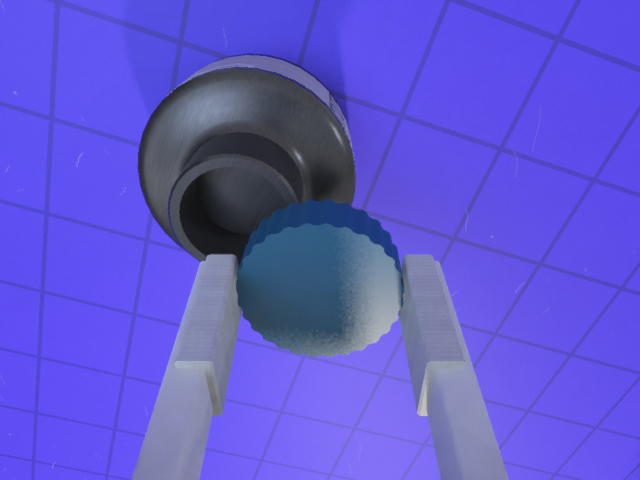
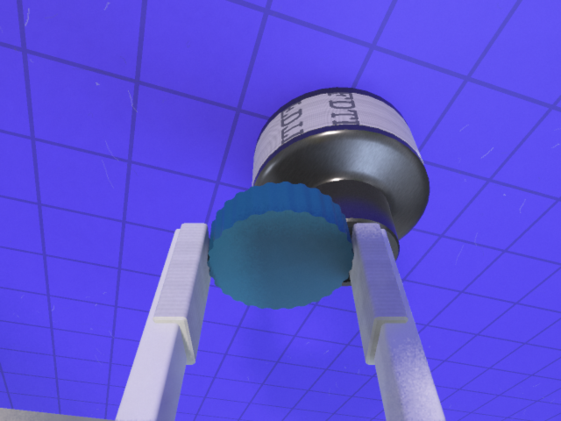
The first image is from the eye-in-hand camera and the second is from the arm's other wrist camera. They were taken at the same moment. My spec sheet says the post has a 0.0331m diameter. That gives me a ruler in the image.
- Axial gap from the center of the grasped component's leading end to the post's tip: 3.0 mm
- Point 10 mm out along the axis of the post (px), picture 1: x=227, y=238
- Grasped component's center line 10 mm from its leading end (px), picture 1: x=319, y=293
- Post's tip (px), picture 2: x=347, y=256
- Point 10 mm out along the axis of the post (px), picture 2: x=351, y=282
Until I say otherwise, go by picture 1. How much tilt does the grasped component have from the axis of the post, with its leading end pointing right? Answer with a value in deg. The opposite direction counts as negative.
+2
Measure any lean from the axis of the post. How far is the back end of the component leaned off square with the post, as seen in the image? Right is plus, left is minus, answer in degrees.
-2°
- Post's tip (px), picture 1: x=234, y=218
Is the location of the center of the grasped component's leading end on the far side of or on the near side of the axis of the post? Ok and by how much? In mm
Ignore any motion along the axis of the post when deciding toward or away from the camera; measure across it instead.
8.7 mm to the far side
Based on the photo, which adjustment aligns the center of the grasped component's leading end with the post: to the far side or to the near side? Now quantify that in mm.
8.7 mm to the near side
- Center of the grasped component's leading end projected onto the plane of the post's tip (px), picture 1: x=321, y=262
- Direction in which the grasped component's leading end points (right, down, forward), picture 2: [-0.05, -0.65, 0.75]
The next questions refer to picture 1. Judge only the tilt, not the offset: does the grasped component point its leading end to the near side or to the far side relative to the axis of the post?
Near side
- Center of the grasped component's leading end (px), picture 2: x=279, y=236
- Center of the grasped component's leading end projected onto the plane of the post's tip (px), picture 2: x=279, y=228
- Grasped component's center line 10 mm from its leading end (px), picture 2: x=281, y=261
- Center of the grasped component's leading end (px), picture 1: x=321, y=268
